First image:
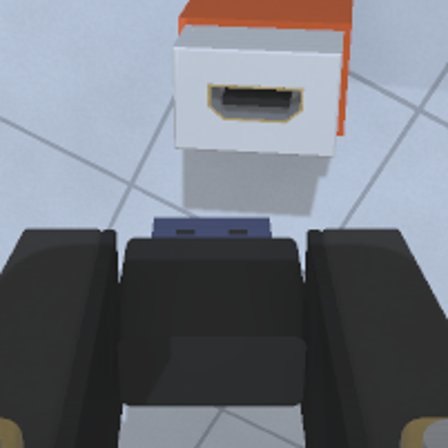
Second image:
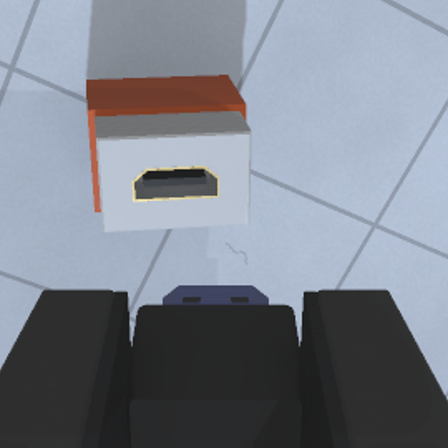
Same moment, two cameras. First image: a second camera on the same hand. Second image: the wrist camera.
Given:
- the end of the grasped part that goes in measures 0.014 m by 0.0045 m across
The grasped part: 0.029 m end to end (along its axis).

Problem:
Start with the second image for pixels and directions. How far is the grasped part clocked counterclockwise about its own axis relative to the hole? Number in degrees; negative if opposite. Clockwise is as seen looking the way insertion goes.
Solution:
0

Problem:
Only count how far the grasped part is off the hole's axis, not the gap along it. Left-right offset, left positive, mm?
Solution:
-0.8 mm

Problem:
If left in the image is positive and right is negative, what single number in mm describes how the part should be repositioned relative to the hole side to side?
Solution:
+0.8 mm

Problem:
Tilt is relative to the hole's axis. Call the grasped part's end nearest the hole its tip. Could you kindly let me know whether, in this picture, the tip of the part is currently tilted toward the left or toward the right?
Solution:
The tip is tilted toward the right.

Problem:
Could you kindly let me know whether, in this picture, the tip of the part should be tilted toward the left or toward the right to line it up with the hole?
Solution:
The tip should be tilted toward the left.
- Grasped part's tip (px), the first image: (211, 232)
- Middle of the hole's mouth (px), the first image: (255, 104)
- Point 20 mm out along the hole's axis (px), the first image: (241, 151)
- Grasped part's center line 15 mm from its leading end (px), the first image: (211, 296)
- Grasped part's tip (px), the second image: (215, 299)
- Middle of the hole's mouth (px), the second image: (176, 183)
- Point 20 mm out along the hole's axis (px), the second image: (188, 227)
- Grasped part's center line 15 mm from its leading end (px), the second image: (215, 359)
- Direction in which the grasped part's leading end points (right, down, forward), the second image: [0.00, -0.49, 0.87]
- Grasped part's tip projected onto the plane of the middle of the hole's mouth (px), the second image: (180, 182)
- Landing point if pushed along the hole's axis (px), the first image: (250, 104)
